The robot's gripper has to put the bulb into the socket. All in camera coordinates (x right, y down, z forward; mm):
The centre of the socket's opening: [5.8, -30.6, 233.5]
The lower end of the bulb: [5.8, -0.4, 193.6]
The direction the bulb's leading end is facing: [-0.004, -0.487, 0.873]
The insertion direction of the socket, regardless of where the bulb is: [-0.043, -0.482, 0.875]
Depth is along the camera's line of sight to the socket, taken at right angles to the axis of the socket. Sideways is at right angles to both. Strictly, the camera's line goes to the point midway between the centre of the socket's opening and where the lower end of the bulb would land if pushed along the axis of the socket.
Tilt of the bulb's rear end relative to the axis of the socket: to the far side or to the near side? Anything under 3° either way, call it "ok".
ok

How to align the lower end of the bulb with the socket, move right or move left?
Right

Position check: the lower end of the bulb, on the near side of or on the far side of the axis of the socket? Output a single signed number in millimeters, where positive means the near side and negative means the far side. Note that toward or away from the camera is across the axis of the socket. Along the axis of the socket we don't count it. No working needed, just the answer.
-6.8

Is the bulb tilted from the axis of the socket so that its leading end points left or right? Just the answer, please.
Right
